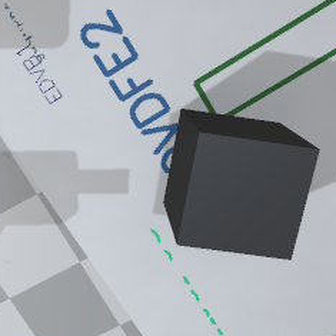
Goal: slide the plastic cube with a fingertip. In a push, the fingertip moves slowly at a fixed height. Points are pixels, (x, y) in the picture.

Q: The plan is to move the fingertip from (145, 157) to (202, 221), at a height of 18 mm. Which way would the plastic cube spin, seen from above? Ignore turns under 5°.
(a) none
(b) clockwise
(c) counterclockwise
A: c
